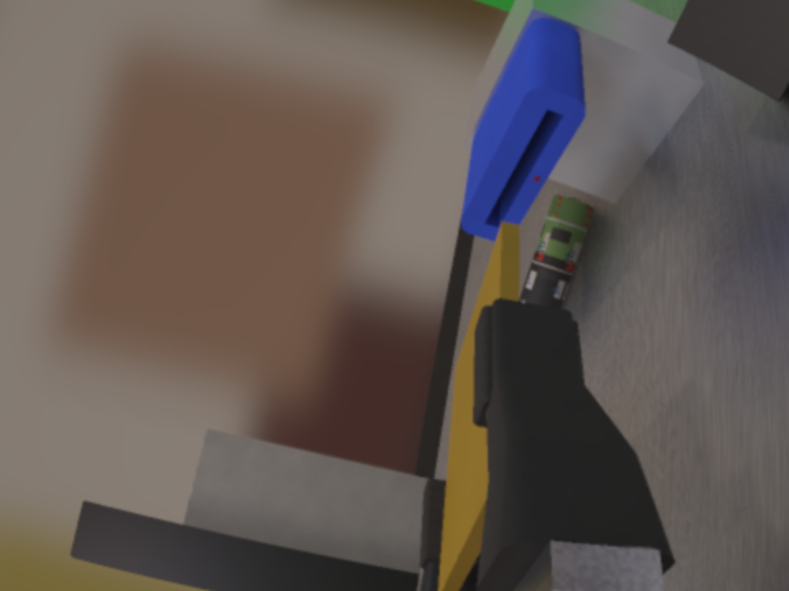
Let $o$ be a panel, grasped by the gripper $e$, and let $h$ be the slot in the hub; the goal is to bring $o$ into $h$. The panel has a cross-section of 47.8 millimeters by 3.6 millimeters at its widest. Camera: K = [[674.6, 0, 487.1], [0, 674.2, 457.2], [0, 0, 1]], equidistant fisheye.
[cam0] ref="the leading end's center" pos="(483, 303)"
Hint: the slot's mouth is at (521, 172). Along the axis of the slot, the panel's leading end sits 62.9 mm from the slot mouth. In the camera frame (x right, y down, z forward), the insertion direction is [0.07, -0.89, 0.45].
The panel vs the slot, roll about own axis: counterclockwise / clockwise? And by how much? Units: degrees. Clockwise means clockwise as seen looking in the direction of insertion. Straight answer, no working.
counterclockwise, 8°
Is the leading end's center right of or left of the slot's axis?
left
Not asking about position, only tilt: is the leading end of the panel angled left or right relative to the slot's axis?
left
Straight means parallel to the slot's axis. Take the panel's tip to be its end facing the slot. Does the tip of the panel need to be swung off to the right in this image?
Yes.
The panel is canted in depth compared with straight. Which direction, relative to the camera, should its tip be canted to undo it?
Toward the camera
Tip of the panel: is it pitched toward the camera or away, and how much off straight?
Away, 6°
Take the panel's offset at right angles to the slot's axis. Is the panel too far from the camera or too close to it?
Too close to the camera, by 11 mm.
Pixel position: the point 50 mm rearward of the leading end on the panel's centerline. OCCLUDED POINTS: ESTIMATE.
(473, 495)
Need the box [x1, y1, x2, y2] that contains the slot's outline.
[484, 109, 563, 228]
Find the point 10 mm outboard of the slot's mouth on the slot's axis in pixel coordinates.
(519, 193)
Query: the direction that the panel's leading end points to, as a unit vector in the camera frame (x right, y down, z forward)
[0.03, -0.84, 0.55]
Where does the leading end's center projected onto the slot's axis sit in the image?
(510, 336)
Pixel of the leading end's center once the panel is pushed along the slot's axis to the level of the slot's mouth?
(499, 140)
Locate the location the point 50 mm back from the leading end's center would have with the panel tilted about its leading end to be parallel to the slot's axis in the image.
(464, 507)
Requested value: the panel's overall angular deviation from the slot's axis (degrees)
7°
